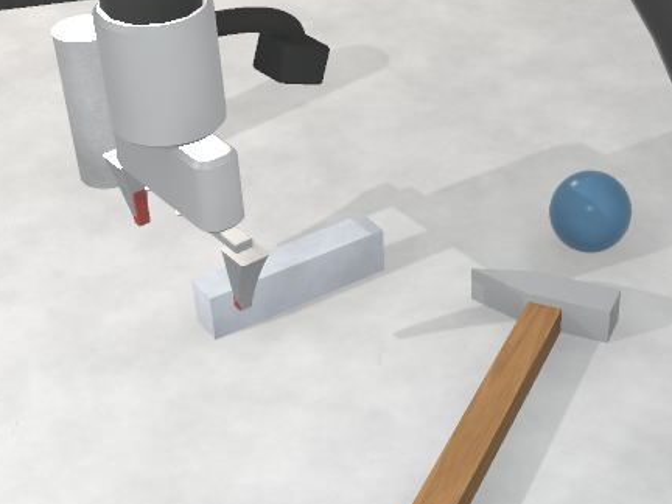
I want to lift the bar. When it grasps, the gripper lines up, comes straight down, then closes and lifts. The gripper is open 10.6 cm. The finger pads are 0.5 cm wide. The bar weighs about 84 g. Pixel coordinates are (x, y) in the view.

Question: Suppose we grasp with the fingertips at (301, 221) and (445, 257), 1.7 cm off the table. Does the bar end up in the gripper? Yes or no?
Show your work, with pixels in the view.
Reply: Way in: clear.
The fingers overlap it by 1.5 cm from their tips.
They meet a corner or a slope.
That's too steep for friction to hold.
Answer: No
